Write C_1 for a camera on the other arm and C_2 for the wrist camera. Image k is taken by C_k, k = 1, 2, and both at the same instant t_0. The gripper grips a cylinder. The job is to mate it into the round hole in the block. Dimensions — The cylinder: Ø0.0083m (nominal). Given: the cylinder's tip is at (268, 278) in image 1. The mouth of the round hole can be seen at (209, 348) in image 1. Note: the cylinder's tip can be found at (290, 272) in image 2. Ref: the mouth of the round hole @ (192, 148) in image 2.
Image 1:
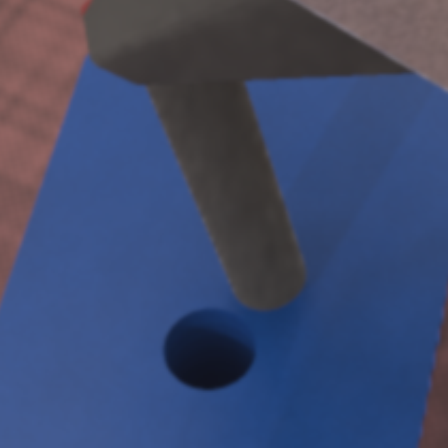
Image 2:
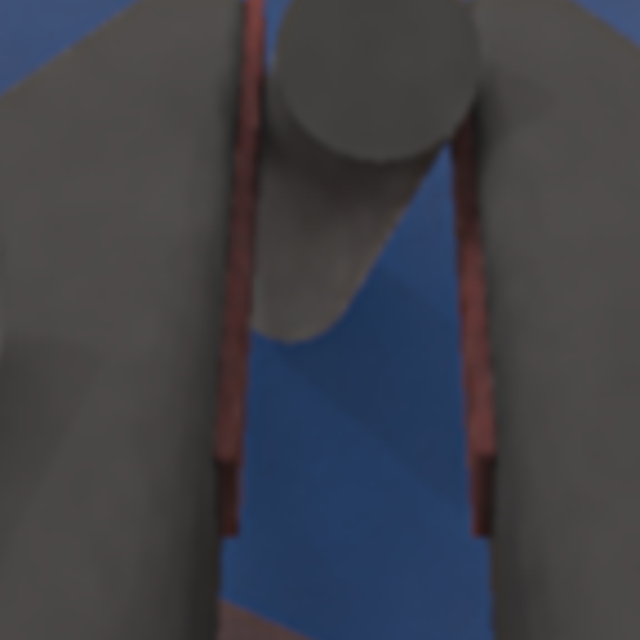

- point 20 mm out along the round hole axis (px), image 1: (191, 243)
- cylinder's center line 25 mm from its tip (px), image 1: (210, 123)
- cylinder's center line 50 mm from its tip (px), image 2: (363, 92)
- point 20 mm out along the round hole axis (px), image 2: (172, 135)
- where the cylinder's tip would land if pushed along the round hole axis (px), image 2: (290, 271)
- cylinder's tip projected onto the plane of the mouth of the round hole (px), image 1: (269, 285)

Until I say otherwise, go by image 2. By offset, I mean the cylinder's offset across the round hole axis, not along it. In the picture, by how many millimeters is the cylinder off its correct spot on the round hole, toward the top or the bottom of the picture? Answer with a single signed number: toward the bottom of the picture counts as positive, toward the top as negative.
+8 mm

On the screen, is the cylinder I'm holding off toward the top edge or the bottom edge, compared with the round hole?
bottom

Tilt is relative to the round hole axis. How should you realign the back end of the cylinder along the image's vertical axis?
Tilt it down

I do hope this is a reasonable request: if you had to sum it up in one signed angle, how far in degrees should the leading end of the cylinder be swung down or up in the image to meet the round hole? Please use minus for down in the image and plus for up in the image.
+9°

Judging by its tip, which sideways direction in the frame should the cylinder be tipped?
Right

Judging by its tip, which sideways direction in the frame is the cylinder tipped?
Left

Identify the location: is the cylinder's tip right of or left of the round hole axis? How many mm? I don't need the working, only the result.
right, 7 mm

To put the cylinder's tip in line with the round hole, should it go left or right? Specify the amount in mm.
left, 7 mm

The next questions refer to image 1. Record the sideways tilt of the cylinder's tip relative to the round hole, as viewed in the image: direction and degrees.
Right, 10°

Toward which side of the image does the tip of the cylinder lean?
Right
